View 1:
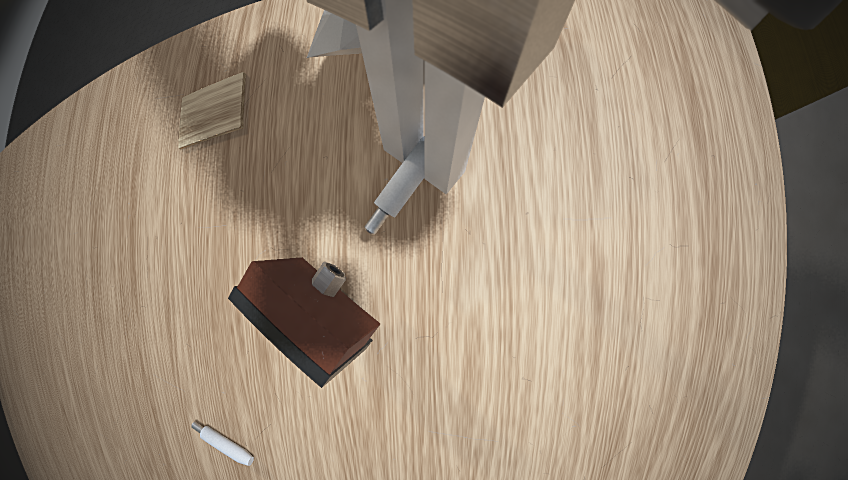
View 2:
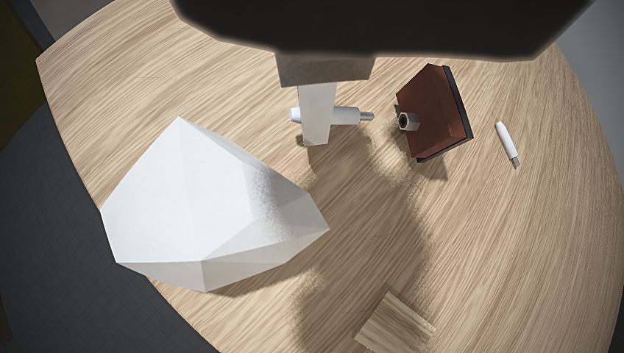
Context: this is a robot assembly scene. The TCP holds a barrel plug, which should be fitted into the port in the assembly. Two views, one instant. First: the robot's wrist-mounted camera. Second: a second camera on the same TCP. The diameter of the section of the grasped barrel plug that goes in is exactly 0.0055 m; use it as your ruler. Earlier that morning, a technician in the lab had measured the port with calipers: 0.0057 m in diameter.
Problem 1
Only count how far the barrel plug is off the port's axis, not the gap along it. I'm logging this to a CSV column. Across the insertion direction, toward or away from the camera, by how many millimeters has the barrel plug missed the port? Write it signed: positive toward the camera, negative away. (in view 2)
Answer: -1.3
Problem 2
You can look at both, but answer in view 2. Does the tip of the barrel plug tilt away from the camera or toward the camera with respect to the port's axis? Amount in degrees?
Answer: 0 deg
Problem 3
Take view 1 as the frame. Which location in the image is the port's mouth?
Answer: (335, 270)
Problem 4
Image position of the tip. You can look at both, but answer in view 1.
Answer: (368, 231)
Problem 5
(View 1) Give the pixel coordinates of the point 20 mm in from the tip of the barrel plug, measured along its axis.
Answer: (397, 191)
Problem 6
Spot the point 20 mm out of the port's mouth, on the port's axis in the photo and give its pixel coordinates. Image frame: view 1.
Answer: (361, 231)
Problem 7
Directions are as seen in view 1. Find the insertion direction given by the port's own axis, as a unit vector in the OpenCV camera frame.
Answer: [-0.59, 0.80, 0.09]
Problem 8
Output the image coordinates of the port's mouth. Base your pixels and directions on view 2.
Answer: (402, 121)
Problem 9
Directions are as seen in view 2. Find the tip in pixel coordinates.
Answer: (372, 116)
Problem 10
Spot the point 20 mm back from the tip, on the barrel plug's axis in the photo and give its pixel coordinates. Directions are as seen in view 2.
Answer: (341, 115)
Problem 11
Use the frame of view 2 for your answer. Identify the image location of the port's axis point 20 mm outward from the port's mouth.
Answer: (376, 119)
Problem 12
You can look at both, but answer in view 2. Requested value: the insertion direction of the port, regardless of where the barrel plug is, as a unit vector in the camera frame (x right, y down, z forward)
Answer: [0.96, -0.06, 0.28]
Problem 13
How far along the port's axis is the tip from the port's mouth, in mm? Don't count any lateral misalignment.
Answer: 21.7 mm
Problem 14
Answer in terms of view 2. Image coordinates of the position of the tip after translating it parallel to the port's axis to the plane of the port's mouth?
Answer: (401, 117)
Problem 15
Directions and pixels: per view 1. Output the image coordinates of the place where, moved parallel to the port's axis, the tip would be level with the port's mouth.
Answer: (339, 273)
